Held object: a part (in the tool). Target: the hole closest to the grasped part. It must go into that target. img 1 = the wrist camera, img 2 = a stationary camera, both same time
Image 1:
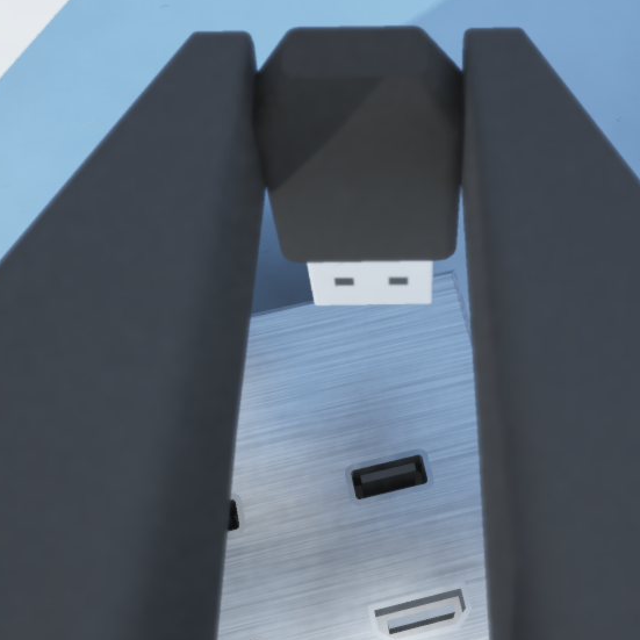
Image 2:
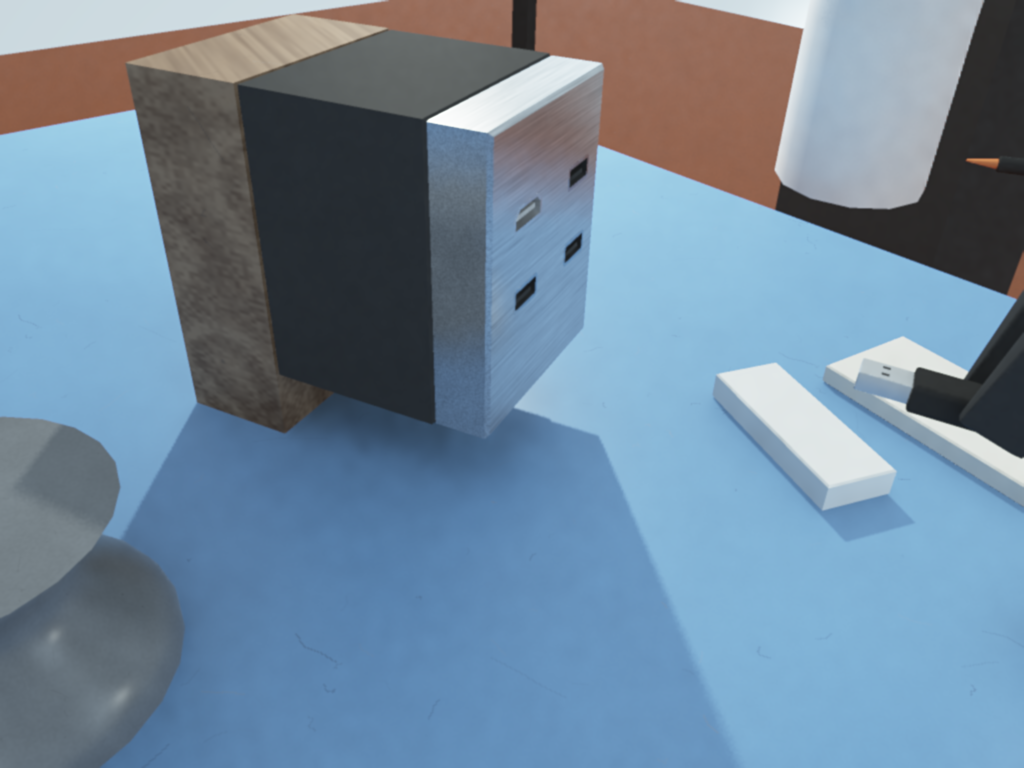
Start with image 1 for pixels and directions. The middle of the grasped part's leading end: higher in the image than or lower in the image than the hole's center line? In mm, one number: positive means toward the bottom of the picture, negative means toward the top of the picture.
1

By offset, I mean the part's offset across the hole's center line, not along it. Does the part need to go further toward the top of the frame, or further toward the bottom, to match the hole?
Further toward the top

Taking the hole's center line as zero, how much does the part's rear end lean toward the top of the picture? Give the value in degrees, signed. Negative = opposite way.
2

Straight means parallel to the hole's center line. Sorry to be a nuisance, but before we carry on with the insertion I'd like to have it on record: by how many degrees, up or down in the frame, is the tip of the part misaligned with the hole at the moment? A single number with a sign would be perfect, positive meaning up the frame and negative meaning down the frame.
-2°

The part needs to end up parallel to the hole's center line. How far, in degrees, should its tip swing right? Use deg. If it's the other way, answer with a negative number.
-1

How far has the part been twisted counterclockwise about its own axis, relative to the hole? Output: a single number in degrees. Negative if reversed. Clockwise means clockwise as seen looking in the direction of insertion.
-13
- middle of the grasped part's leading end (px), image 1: [373, 285]
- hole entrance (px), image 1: [389, 476]
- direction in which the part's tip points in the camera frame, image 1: [0.00, 0.49, 0.87]
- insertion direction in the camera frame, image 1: [-0.01, 0.46, 0.89]
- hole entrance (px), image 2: [525, 293]
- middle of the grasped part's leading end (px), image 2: [858, 372]
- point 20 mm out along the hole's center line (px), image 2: [594, 310]
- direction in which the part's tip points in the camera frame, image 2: [-0.89, -0.30, 0.33]
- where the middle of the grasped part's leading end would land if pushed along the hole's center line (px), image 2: [527, 289]
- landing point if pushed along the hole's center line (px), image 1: [384, 483]
